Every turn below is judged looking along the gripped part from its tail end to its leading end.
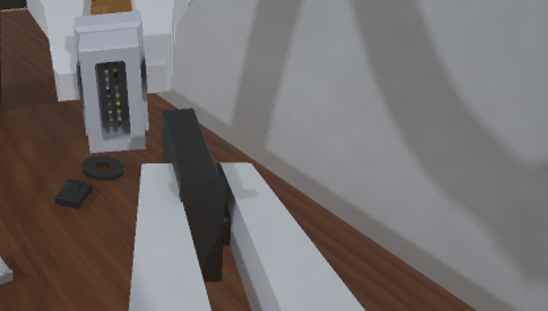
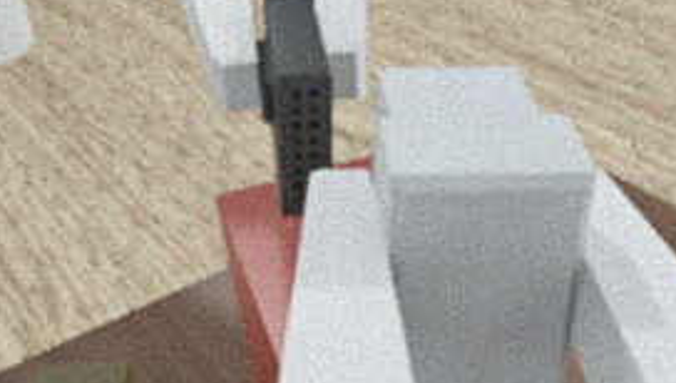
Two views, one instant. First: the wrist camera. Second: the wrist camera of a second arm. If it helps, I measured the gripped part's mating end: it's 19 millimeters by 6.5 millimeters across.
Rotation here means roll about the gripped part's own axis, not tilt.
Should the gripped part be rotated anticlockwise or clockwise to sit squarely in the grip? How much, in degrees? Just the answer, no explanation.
4.1° clockwise
